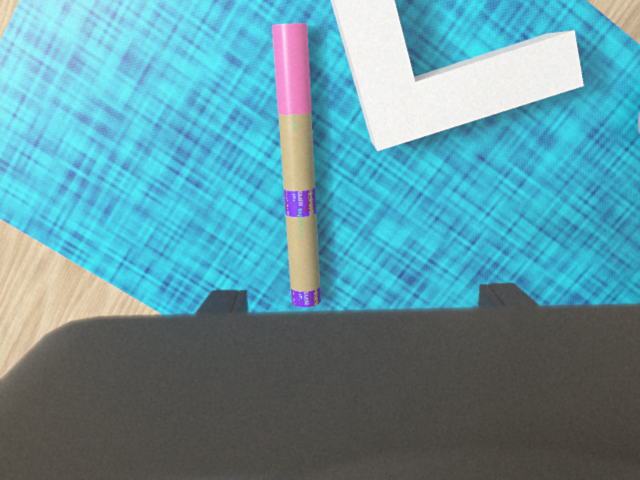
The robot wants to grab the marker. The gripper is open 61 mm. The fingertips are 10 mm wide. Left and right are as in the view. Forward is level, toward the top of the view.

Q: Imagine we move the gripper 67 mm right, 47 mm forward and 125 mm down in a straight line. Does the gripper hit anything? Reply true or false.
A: true
